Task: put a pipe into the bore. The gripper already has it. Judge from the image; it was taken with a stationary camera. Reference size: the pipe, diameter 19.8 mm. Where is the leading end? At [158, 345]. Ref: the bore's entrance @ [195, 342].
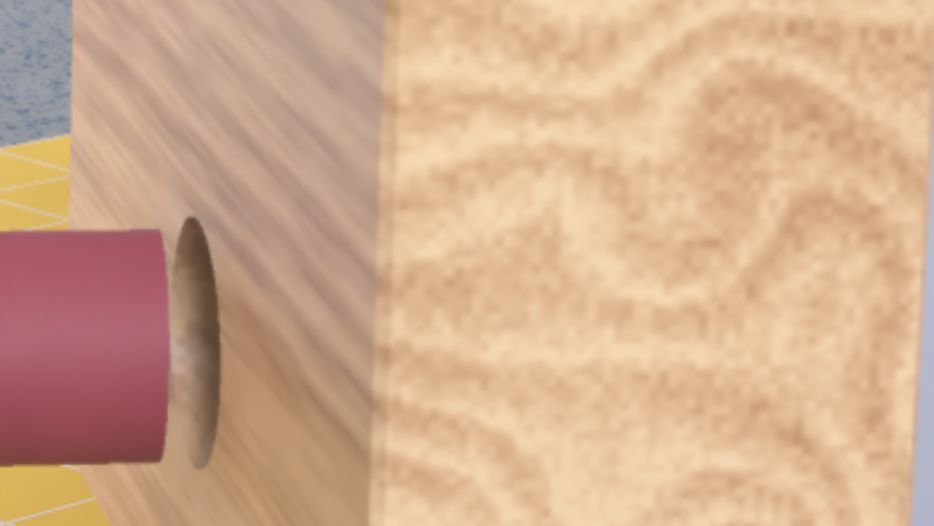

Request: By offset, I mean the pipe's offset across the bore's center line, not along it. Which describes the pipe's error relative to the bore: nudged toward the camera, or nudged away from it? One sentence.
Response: It's nudged away from the camera.

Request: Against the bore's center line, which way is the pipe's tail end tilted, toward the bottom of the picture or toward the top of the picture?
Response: Up

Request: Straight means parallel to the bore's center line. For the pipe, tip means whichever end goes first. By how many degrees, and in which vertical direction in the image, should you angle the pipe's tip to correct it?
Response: 2° up

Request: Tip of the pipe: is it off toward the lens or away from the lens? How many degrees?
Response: Toward the lens, 5°

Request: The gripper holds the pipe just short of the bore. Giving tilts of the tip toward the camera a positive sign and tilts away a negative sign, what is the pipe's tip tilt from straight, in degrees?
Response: +5°

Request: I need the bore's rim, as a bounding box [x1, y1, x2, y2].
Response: [171, 216, 220, 469]

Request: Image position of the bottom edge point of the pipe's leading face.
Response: [159, 462]

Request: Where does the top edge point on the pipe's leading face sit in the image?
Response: [158, 229]

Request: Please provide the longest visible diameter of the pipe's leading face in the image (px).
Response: 232

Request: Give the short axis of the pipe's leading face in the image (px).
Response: 21

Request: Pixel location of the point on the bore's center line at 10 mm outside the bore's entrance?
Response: [75, 348]

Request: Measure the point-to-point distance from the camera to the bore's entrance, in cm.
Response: 40.1 cm

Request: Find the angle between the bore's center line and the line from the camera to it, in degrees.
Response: 79

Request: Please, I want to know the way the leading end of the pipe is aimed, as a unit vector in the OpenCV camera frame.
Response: [0.96, 0.00, 0.28]

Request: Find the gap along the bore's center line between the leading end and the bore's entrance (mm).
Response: 2.5

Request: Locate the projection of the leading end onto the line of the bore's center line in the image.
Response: [165, 344]

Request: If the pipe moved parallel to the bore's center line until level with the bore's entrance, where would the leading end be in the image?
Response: [188, 344]
